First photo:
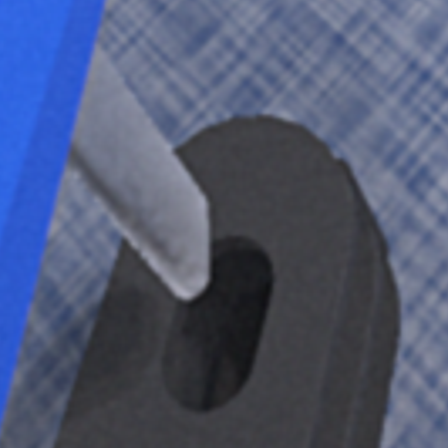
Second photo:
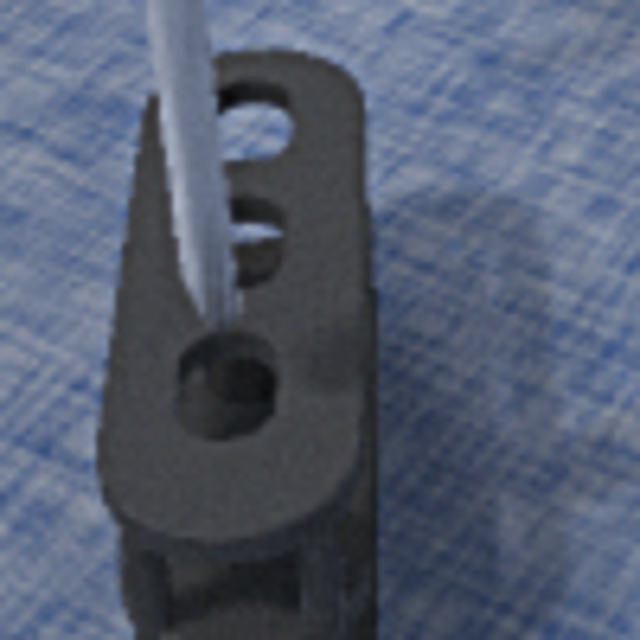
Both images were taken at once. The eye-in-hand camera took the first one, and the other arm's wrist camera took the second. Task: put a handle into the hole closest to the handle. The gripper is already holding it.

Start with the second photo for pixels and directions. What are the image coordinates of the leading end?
[214, 315]
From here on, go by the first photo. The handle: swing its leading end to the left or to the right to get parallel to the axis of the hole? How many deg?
0 degrees
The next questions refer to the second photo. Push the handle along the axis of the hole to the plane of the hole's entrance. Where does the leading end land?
[225, 402]
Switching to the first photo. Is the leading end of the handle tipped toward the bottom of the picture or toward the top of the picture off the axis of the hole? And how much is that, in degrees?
0 degrees
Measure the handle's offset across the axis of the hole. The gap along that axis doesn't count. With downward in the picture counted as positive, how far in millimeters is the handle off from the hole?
-3.2 mm
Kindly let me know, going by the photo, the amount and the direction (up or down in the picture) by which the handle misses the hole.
Up, 3.2 mm
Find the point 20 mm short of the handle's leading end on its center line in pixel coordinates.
[150, 193]
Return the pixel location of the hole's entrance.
[218, 319]
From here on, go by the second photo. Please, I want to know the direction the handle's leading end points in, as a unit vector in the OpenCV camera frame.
[0.05, 0.71, 0.70]
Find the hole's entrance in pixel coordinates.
[226, 384]
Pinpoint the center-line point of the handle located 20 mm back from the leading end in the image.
[196, 174]
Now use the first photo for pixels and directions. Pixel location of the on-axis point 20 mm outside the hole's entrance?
[174, 266]
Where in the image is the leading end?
[198, 254]
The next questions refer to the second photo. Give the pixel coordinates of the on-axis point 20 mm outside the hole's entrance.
[209, 252]
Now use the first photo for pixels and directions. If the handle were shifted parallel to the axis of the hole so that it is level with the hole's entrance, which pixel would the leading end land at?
[226, 290]
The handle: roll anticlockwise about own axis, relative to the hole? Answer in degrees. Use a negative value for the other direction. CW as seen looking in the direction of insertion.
20
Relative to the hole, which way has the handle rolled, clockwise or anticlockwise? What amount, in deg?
anticlockwise, 20 degrees
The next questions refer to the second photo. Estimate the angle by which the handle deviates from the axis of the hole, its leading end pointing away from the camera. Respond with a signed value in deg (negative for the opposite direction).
0
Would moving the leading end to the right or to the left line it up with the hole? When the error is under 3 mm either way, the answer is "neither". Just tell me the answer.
neither
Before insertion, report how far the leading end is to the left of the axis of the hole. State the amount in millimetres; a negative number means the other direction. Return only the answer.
0.4
